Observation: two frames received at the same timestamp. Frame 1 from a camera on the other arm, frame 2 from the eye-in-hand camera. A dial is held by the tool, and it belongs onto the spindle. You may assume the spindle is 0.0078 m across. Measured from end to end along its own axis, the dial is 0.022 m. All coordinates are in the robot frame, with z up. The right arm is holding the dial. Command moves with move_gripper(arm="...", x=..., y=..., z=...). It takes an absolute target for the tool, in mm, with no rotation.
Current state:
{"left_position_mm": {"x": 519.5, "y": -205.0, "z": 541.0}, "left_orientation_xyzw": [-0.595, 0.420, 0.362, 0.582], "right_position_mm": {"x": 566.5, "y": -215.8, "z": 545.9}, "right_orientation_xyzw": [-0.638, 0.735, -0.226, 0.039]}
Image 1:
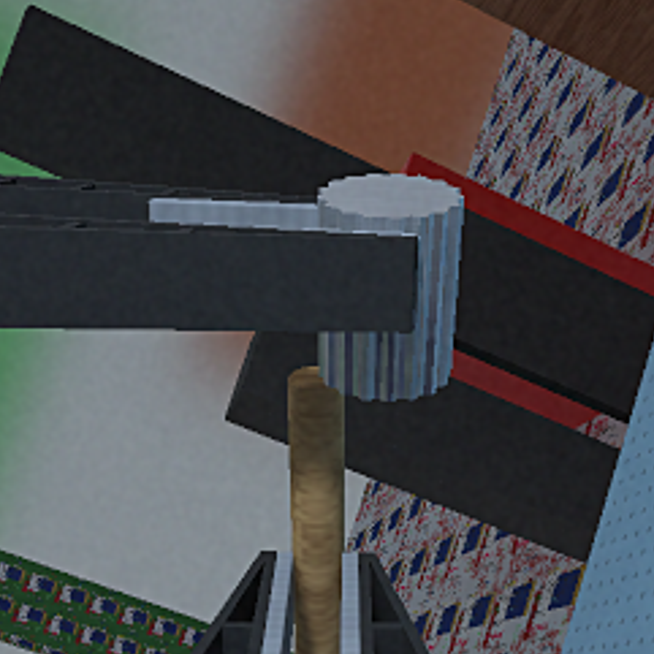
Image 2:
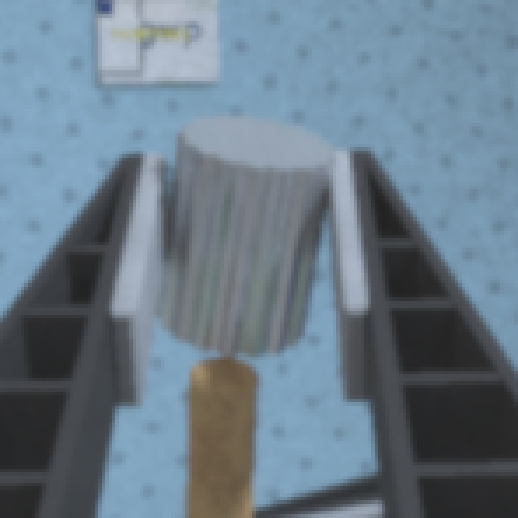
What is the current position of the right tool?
{"x": 566.5, "y": -215.8, "z": 545.9}

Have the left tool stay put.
move_gripper(arm="left", x=519.5, y=-205.0, z=541.0)
